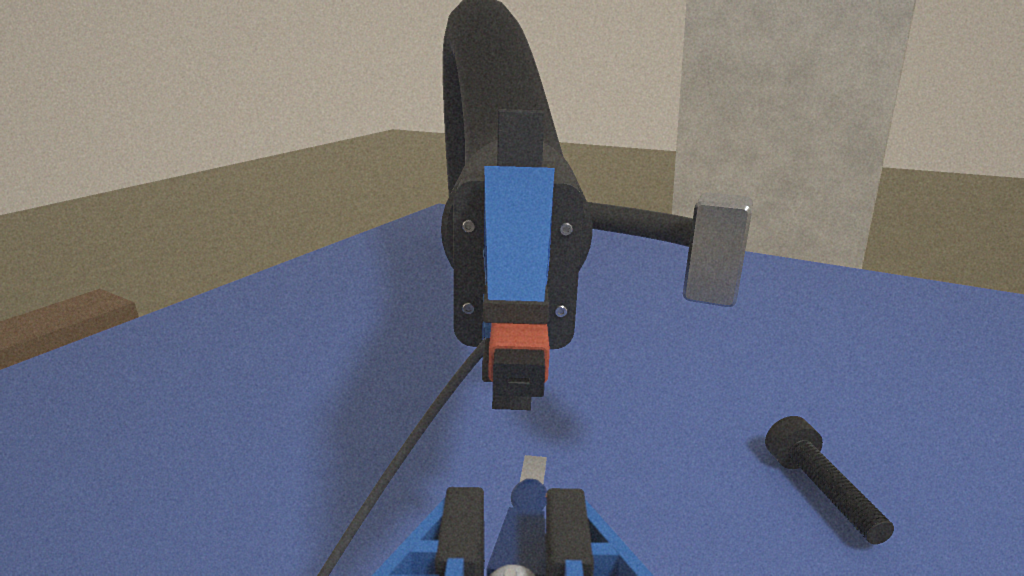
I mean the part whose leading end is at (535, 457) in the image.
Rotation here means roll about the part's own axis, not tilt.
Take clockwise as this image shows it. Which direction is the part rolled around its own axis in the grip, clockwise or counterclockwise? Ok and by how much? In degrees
Counterclockwise, 0.2 degrees
